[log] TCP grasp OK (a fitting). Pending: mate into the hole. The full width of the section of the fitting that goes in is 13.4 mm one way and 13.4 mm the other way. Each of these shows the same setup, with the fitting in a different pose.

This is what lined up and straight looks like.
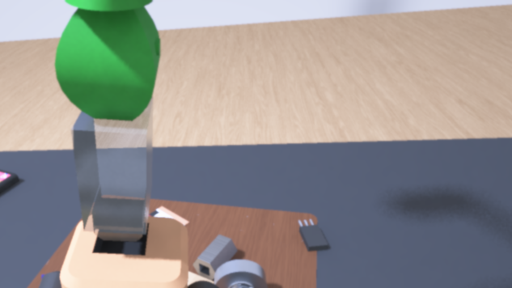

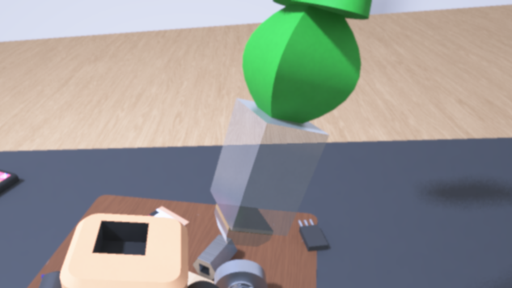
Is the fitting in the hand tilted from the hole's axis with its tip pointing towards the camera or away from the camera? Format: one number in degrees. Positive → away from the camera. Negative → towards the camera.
-9
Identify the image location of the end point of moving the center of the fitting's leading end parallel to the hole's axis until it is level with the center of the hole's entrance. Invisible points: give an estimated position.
x=235, y=246

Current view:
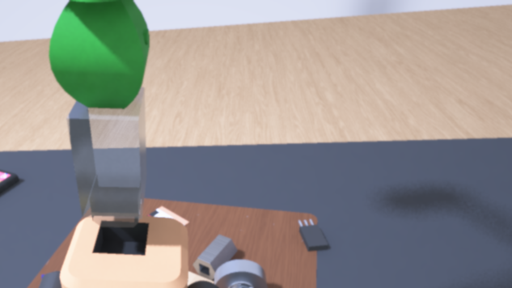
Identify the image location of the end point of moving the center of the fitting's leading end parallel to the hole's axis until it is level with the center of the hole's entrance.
x=119, y=225

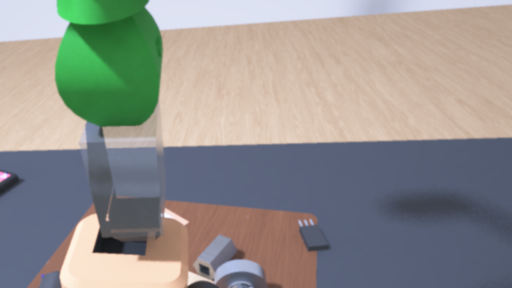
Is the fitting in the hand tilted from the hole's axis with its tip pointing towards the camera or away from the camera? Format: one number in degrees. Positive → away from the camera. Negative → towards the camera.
4
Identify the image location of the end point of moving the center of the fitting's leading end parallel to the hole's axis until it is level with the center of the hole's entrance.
x=139, y=237

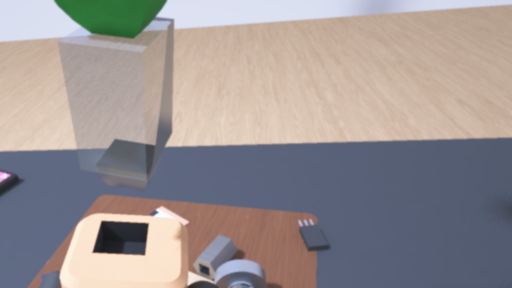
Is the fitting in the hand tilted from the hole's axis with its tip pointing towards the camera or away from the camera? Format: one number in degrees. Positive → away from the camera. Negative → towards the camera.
4
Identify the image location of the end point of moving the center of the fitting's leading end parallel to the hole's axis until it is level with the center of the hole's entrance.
x=133, y=238
